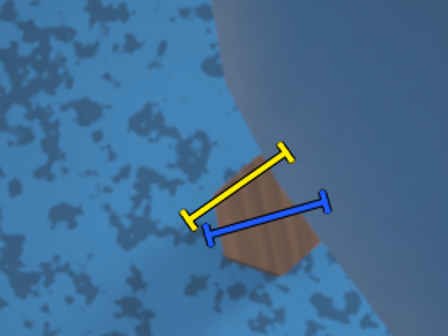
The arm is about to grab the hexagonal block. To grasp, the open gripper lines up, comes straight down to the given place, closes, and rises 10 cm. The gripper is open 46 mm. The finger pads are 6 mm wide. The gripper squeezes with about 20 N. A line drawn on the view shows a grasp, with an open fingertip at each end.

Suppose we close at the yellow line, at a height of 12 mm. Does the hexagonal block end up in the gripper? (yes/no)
no
